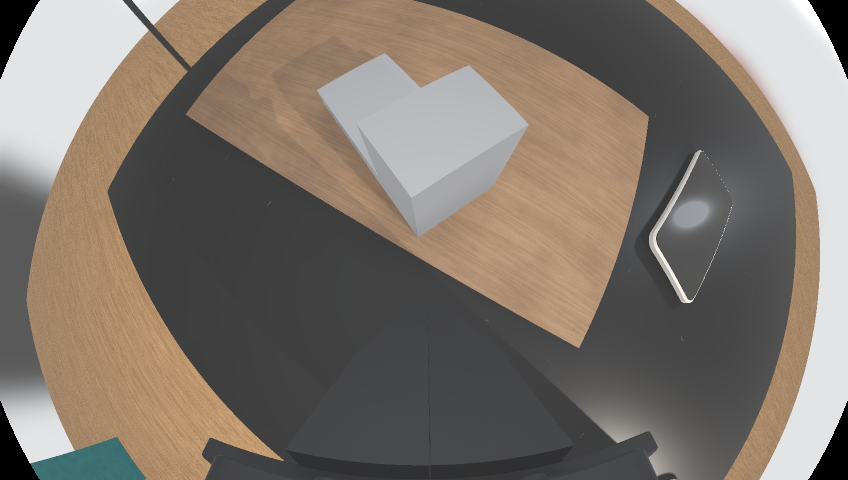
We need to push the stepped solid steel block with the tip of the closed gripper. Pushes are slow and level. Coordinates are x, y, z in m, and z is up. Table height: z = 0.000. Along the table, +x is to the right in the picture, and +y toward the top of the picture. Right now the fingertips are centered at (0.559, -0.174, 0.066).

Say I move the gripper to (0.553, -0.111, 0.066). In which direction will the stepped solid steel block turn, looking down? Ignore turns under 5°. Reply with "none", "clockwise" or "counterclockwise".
none
